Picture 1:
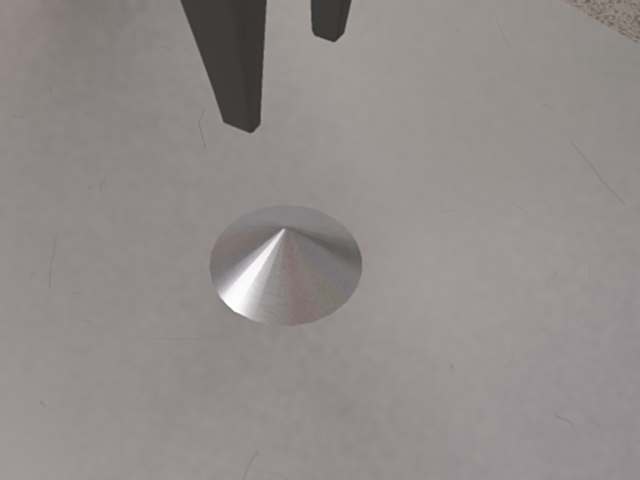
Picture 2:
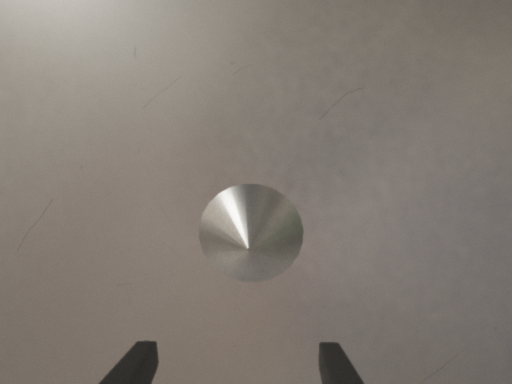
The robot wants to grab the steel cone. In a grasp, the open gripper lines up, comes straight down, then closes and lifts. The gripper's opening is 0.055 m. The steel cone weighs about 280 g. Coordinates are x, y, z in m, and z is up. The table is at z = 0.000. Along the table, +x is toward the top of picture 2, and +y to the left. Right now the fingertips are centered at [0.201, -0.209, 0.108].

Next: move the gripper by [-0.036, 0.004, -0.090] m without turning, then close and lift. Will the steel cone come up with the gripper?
No

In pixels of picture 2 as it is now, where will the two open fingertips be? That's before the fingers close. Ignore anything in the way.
[204, 296] and [286, 296]

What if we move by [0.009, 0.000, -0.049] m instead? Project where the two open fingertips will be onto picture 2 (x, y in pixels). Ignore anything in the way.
[191, 262] and [302, 262]

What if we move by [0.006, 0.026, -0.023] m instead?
[115, 297] and [246, 298]

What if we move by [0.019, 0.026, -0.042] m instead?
[131, 249] and [248, 248]

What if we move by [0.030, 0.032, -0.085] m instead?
[151, 203] and [241, 202]

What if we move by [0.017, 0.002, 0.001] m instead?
[147, 309] and [315, 309]

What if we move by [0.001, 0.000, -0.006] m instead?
[163, 336] and [315, 337]
